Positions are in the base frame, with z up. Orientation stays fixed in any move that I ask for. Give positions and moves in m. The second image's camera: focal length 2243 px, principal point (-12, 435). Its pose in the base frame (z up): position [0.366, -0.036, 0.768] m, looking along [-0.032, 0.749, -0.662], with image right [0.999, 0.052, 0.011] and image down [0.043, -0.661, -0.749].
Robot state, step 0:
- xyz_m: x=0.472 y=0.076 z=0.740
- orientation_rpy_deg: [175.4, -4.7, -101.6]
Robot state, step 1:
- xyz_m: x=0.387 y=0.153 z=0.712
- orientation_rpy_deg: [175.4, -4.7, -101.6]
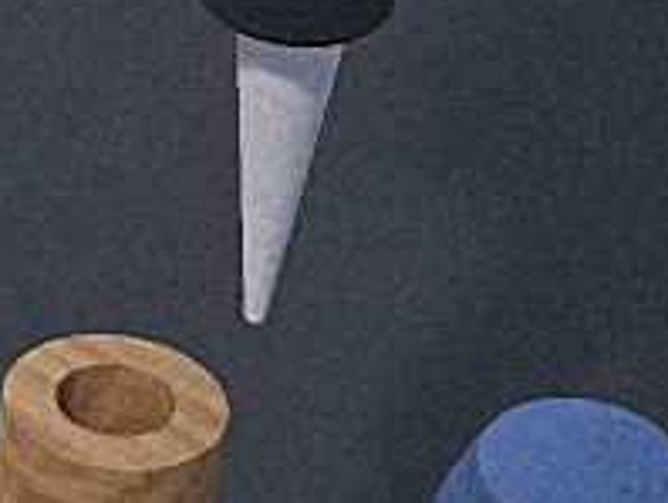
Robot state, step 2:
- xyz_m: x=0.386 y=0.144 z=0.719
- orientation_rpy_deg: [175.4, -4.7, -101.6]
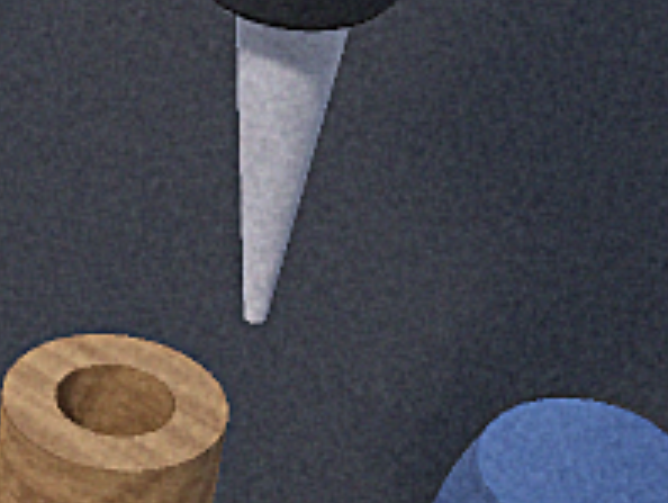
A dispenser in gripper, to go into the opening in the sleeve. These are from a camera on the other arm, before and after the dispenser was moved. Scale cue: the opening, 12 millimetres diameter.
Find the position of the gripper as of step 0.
x=0.472 y=0.076 z=0.740
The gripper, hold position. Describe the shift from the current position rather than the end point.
x=0.000 y=0.000 z=0.000
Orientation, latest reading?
[175.4, -4.7, -101.6]
